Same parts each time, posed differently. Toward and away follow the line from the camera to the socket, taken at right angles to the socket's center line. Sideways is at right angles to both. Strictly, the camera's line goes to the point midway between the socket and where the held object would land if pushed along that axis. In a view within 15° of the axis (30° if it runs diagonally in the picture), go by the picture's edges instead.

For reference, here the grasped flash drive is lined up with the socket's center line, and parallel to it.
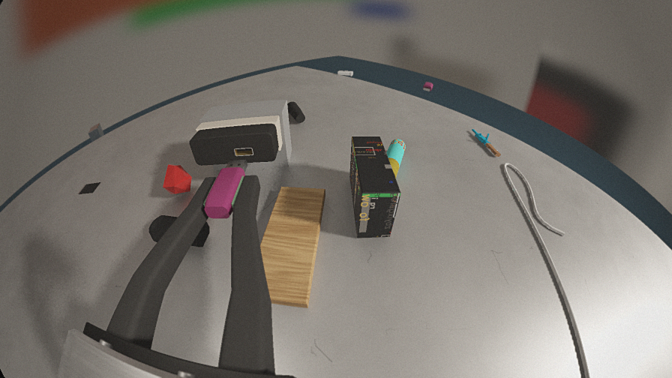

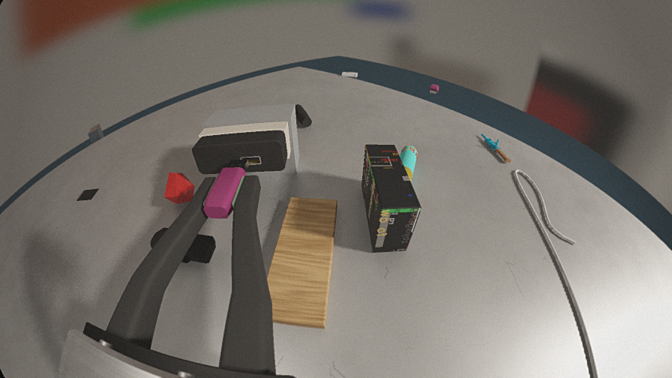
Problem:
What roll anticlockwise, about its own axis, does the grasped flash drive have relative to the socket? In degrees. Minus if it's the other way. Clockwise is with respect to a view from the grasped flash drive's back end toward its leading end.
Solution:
0
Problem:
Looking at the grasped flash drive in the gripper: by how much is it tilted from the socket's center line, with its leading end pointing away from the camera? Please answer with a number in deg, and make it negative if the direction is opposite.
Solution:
-1
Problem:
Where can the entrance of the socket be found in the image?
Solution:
[250, 160]
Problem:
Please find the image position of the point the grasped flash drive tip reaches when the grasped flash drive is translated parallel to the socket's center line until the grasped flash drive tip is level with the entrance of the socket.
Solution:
[240, 160]
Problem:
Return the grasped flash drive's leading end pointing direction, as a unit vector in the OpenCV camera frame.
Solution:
[-0.02, -0.64, 0.77]

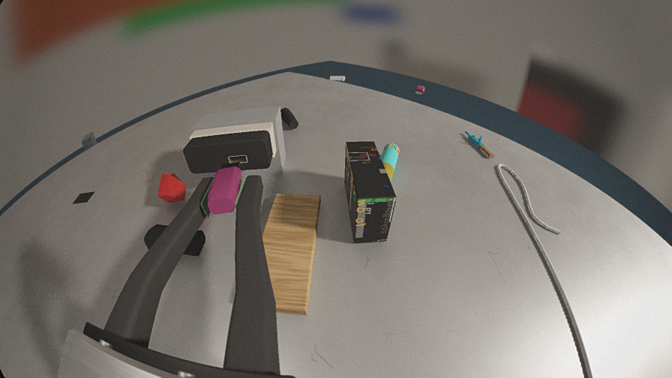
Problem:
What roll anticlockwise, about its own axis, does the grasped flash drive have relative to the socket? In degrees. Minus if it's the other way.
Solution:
0
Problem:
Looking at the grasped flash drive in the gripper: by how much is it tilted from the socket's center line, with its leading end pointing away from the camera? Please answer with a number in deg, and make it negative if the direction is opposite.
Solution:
10
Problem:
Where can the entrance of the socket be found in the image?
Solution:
[237, 159]
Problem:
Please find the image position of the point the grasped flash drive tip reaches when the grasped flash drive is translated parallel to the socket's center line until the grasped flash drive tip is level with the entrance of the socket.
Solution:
[235, 158]
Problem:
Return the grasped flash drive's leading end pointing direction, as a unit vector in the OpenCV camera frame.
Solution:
[-0.25, -0.53, 0.81]

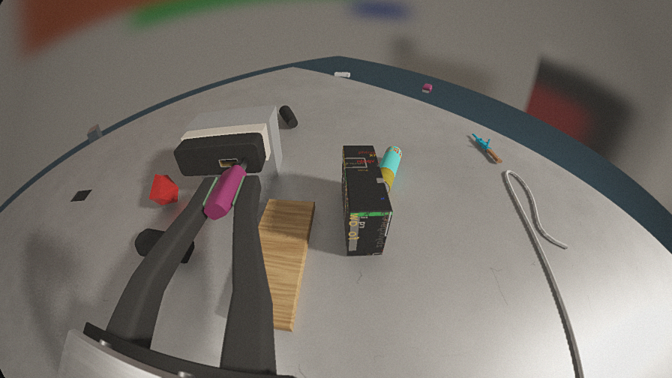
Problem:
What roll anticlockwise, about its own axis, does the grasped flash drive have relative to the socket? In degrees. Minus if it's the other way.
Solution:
28
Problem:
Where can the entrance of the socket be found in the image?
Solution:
[228, 163]
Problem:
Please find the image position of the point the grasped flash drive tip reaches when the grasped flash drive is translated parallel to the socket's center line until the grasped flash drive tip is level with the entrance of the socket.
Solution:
[241, 162]
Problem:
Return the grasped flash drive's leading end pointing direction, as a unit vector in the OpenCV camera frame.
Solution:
[0.00, -0.64, 0.77]

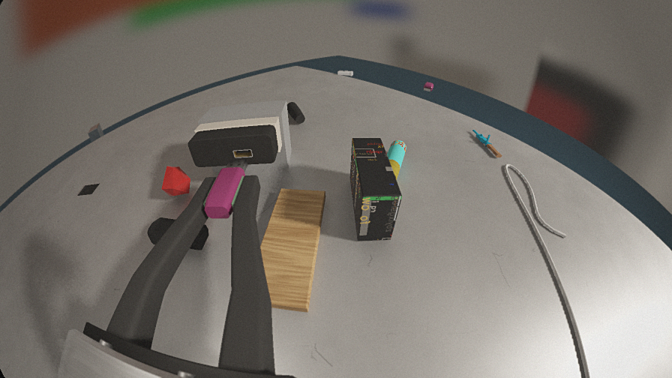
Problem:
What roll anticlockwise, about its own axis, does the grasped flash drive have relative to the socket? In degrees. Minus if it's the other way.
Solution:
0
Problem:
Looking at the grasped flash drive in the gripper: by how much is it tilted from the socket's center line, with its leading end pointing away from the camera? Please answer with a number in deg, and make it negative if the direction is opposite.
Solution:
0
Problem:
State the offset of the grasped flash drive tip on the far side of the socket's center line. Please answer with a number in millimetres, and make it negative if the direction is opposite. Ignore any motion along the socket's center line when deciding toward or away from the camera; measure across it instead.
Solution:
0.0
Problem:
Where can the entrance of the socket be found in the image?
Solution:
[242, 153]
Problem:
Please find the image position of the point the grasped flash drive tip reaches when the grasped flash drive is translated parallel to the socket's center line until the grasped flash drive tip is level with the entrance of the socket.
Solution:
[242, 153]
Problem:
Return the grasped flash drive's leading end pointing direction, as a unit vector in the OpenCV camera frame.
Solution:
[-0.06, -0.64, 0.76]

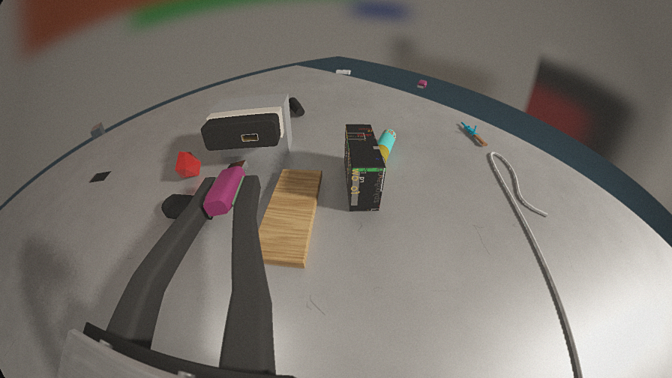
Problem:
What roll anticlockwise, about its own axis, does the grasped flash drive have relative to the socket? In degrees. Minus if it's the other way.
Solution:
12
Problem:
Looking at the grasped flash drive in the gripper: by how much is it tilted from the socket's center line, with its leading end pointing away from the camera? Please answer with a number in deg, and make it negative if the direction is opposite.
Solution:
4
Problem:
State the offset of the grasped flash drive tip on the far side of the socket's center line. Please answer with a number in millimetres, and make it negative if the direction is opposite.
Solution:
-1.4
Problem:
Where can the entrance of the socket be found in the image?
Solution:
[249, 137]
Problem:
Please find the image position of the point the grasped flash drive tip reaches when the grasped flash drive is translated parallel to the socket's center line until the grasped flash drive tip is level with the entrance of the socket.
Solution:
[252, 137]
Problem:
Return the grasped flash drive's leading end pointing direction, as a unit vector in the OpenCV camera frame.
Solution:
[-0.06, -0.57, 0.82]

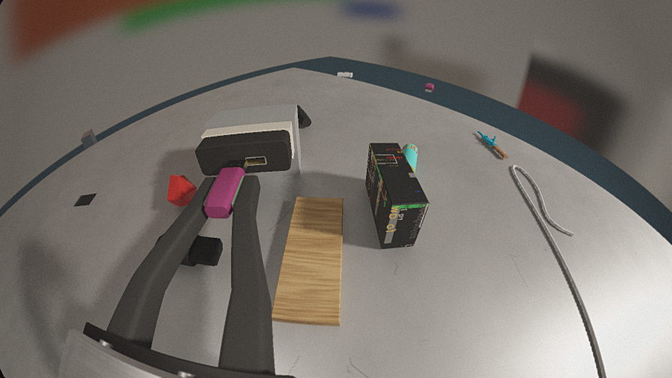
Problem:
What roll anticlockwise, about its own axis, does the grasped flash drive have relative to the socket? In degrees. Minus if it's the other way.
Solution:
0
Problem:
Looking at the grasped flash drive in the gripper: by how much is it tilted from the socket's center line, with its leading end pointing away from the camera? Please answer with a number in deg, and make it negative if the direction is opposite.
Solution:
-1
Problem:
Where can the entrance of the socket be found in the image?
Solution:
[255, 161]
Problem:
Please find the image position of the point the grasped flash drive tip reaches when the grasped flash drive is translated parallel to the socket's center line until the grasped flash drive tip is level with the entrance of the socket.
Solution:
[238, 161]
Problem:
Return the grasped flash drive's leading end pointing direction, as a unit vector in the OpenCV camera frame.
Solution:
[-0.06, -0.64, 0.77]

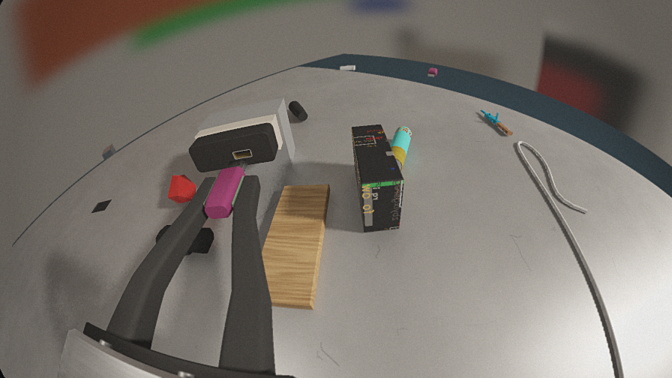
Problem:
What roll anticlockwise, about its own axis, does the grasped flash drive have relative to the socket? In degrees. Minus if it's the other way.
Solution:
0
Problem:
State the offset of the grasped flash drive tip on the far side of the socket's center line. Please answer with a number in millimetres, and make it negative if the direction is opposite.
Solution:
-0.2
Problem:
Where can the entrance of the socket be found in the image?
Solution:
[242, 154]
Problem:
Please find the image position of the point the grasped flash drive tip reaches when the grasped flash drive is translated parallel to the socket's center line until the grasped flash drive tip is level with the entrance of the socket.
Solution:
[242, 154]
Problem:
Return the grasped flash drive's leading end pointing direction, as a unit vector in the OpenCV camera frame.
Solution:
[-0.06, -0.64, 0.77]
